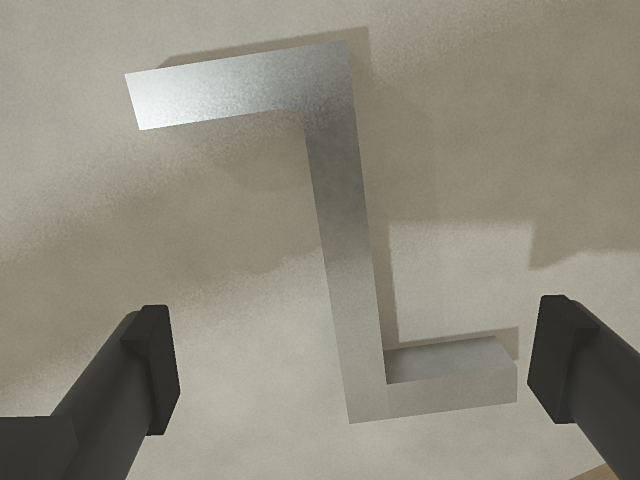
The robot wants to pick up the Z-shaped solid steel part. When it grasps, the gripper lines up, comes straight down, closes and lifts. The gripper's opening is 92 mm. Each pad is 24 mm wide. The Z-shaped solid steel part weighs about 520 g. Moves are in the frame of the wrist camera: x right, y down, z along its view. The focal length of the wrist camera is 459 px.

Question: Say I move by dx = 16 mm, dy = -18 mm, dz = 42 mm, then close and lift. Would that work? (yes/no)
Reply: yes

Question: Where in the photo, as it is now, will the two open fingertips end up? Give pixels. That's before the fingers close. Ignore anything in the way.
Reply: (259, 269) and (522, 262)

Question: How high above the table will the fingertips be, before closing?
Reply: 6 mm

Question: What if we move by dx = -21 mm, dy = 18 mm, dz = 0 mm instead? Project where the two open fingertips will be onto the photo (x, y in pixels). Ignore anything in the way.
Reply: (91, 421) and (450, 411)
